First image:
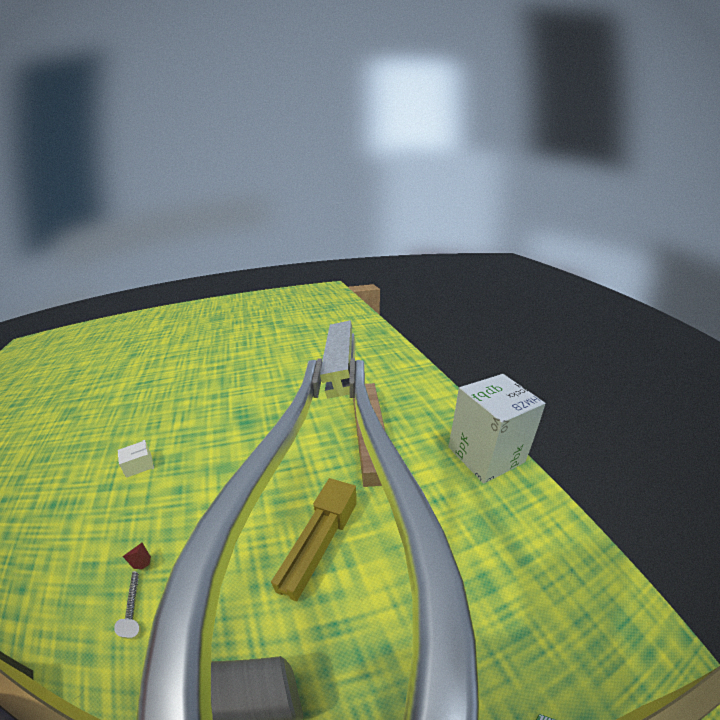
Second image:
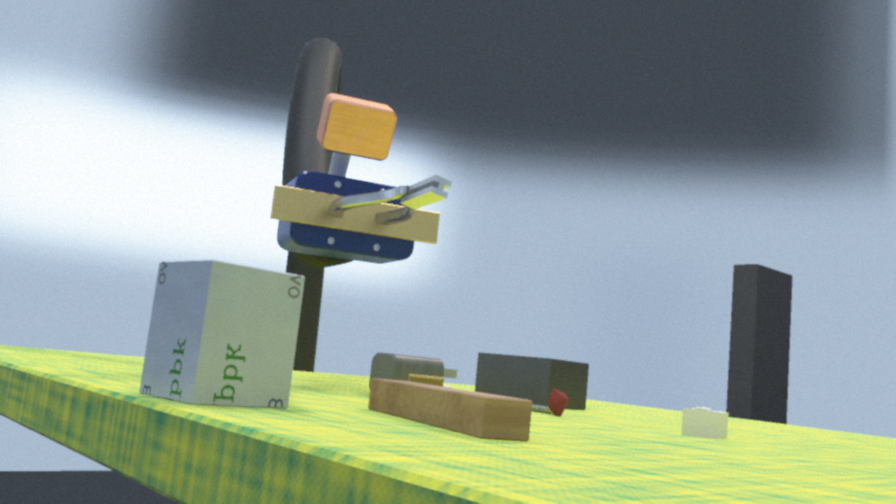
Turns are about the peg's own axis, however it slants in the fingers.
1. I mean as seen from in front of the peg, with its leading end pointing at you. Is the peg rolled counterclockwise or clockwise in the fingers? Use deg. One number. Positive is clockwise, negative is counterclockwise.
+13
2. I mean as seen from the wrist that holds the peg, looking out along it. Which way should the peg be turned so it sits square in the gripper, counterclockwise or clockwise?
Clockwise
